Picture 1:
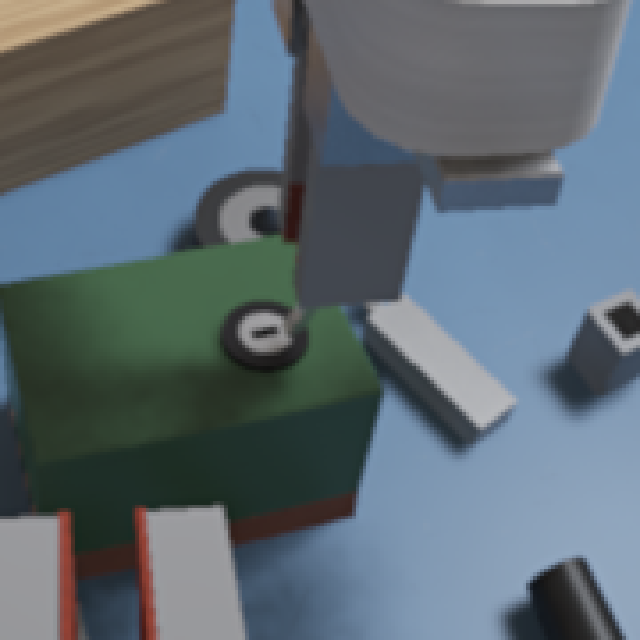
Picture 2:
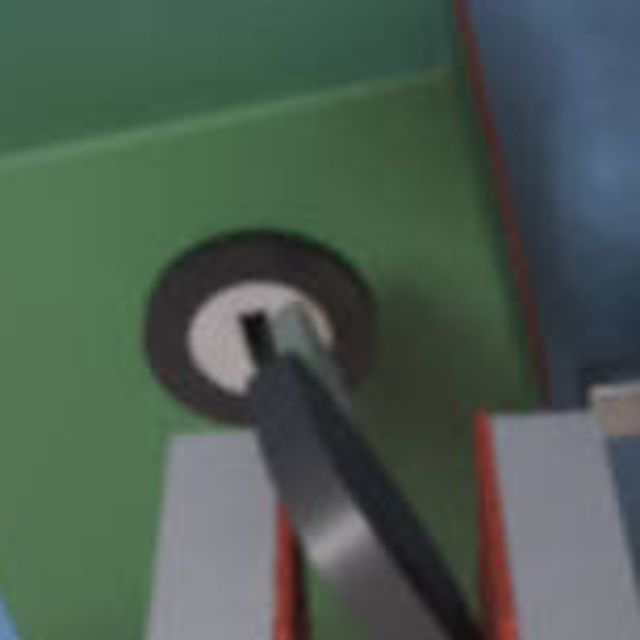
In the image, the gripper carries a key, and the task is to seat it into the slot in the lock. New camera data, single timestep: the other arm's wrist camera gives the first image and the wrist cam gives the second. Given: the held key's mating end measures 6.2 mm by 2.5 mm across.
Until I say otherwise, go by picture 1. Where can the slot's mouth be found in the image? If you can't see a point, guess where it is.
(265, 332)

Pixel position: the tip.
(288, 332)

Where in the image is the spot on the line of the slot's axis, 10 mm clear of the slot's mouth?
(268, 302)

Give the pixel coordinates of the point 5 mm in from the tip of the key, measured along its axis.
(296, 320)

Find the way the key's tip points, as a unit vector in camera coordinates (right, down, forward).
[-0.26, 0.63, 0.73]

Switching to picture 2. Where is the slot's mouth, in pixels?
(260, 339)

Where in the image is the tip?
(295, 322)

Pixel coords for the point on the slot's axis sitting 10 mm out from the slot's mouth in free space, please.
(255, 421)

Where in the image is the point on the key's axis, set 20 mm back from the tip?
(335, 432)

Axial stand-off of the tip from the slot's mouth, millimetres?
3 mm

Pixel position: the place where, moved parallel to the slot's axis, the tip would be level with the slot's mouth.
(295, 296)

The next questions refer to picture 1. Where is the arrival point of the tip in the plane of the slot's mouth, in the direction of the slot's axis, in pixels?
(286, 342)

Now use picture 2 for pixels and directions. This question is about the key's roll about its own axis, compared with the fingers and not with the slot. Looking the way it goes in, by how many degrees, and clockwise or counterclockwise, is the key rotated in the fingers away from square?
It's rotated 30° counterclockwise away from square.

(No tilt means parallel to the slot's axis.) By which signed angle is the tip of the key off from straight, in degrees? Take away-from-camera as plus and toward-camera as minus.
+17°

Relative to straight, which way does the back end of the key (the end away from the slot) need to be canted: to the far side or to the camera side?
Far side

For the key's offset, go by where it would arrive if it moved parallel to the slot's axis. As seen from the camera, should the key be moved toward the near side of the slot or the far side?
far

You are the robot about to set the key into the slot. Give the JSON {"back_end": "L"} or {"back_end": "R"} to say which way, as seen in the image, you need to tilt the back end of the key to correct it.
{"back_end": "L"}

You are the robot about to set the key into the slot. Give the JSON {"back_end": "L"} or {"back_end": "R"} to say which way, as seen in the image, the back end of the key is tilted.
{"back_end": "R"}

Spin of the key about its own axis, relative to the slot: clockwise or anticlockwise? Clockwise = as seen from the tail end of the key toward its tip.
Anticlockwise

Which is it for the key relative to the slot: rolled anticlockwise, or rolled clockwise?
Anticlockwise
